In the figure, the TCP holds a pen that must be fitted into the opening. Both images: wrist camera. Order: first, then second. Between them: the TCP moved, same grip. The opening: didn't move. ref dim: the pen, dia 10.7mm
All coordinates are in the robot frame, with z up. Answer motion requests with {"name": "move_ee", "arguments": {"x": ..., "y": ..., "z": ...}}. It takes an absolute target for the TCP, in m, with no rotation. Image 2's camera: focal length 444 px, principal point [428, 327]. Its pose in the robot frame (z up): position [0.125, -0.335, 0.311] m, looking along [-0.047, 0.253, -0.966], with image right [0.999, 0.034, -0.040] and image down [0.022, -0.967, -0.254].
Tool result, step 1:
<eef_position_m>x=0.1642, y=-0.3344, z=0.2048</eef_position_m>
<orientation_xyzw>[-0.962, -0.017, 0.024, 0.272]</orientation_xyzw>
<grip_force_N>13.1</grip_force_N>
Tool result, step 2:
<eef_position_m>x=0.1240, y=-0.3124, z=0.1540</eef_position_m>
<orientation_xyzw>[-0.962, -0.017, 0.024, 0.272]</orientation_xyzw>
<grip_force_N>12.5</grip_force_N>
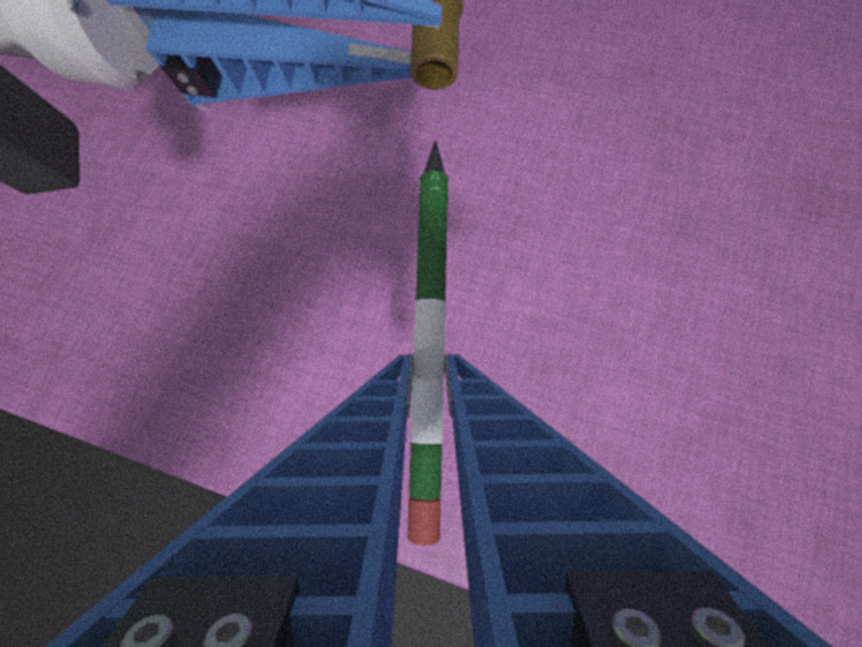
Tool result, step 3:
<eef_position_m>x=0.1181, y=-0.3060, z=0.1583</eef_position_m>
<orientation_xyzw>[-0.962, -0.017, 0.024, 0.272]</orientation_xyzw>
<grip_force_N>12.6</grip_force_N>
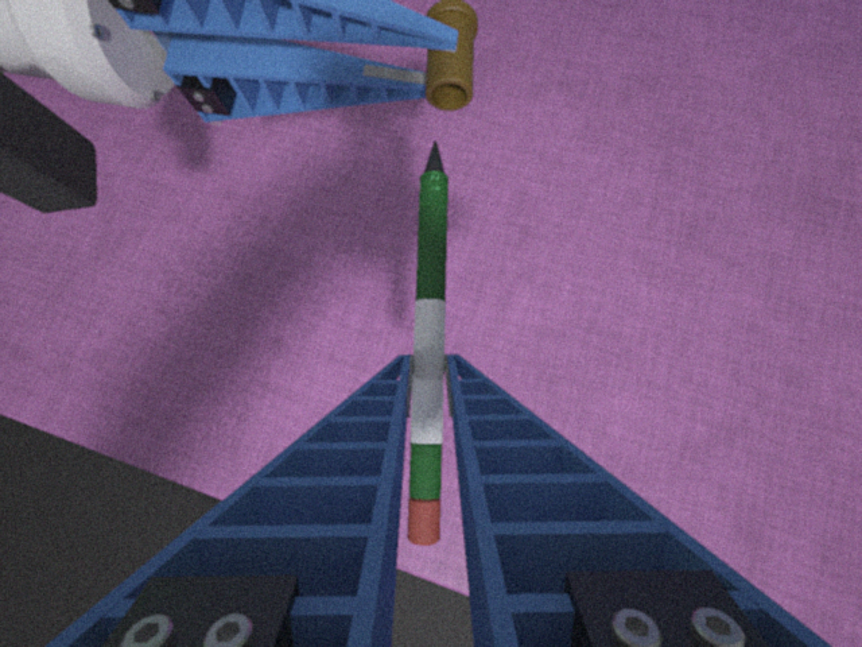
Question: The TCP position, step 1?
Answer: x=0.1642, y=-0.3344, z=0.2048
